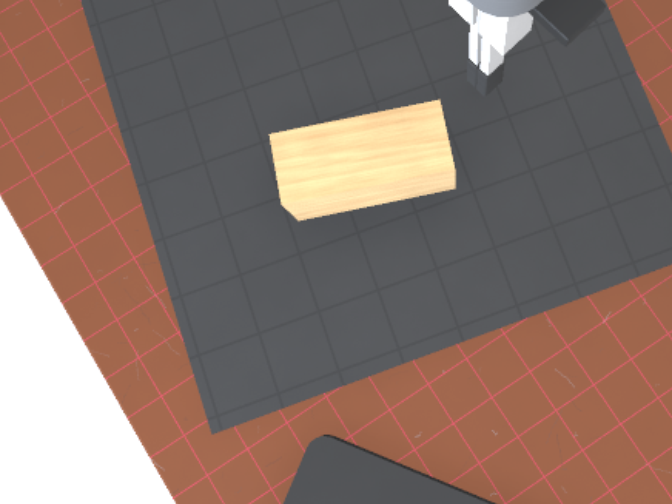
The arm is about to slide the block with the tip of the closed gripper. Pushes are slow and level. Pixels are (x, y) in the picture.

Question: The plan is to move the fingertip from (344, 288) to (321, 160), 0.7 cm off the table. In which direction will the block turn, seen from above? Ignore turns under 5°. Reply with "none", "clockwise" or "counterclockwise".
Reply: clockwise
